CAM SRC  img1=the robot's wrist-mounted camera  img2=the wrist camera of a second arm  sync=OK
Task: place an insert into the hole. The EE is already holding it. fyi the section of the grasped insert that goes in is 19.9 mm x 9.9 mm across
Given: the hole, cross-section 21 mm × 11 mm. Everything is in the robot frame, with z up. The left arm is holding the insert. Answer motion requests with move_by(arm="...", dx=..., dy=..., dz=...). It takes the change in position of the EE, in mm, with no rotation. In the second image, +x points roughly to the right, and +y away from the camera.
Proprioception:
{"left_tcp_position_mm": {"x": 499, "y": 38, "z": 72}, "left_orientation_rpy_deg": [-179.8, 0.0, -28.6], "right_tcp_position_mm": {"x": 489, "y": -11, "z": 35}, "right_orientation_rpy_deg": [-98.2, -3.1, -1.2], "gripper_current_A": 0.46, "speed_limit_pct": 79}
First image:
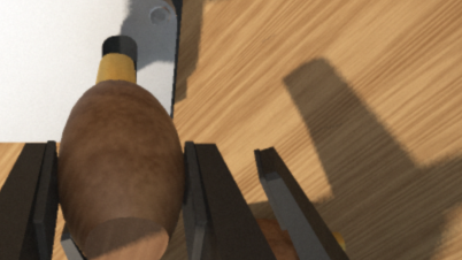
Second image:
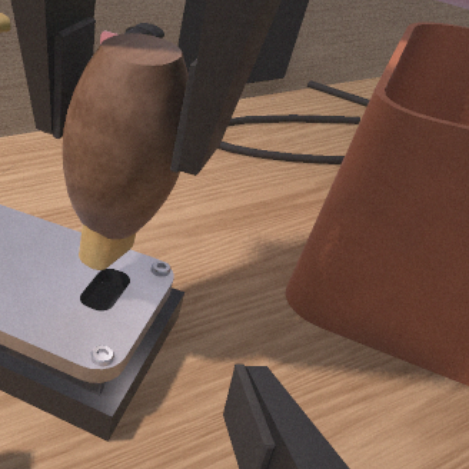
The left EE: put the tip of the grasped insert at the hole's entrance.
move_by(arm="left", dx=1, dy=-3, dz=-12)
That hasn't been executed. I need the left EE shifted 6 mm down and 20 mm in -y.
move_by(arm="left", dx=0, dy=-20, dz=-6)
